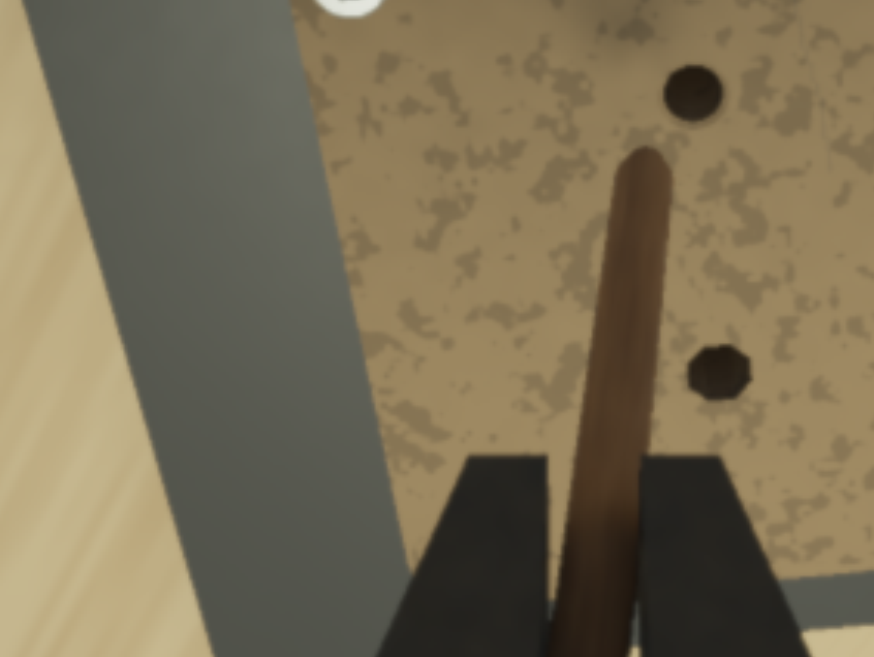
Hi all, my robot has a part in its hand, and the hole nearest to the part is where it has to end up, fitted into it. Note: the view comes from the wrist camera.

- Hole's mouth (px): (693, 95)
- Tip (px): (645, 163)
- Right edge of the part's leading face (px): (664, 162)
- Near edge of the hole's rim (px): (691, 66)
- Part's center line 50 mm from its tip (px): (599, 566)
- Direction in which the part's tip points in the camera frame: [0.07, -0.59, 0.80]
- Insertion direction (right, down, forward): [0.00, -0.56, 0.83]
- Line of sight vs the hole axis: 22.9°
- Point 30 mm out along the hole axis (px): (711, 258)
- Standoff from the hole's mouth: 0.0155 m
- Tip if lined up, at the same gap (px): (701, 173)
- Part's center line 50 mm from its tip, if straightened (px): (665, 534)
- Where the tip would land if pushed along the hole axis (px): (641, 86)

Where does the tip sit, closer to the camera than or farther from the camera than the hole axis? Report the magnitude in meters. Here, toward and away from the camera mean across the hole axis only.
Closer, 0.0013 m

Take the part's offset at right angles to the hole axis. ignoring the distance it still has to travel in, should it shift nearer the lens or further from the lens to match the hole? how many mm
further from the lens, 1.3 mm

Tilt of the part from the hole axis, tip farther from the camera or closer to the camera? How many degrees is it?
Closer, 2.4°

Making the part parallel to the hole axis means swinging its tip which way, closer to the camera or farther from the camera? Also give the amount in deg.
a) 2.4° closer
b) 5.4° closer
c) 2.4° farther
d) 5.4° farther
c

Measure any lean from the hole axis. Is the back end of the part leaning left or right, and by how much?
Left, 4.6°

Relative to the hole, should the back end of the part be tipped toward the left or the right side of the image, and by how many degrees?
Toward the right side, 4.6 degrees
